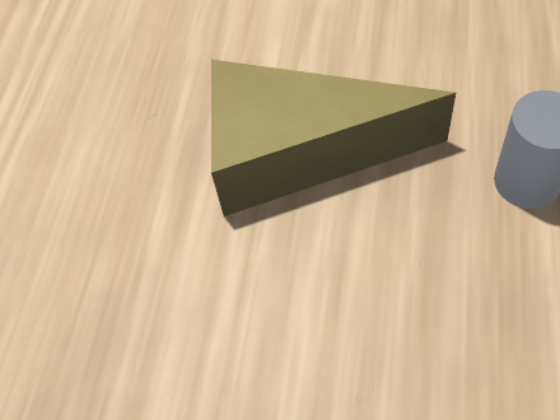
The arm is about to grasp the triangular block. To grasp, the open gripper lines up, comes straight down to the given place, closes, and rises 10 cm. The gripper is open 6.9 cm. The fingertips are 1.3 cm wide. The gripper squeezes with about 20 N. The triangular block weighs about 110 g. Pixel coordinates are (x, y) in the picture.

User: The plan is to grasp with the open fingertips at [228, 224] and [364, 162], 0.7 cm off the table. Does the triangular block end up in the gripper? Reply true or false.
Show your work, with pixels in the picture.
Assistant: Way in: a finger hits the triangular block at [366, 121].
Answer: false
